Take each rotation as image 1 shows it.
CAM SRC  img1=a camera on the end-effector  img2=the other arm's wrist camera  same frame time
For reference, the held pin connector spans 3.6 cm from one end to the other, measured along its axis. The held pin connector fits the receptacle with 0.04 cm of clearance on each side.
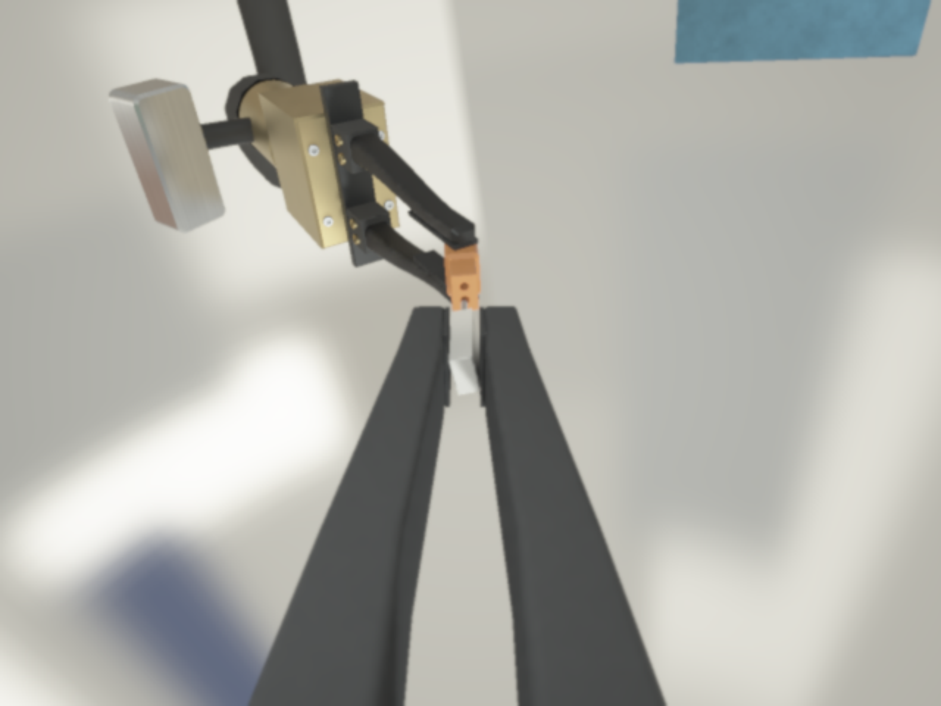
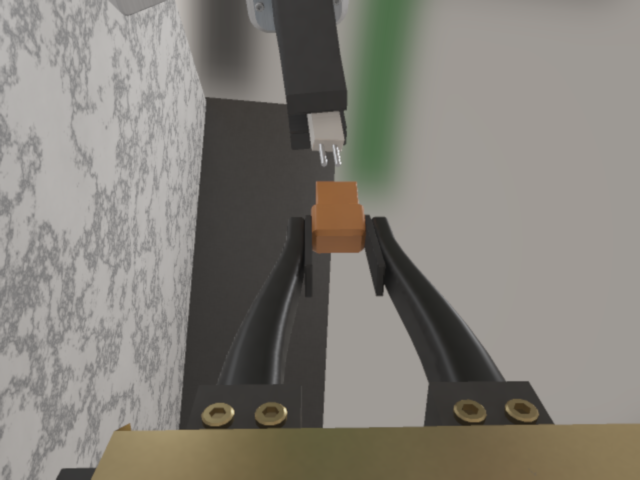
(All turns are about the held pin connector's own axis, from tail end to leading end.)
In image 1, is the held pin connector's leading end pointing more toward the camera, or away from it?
away
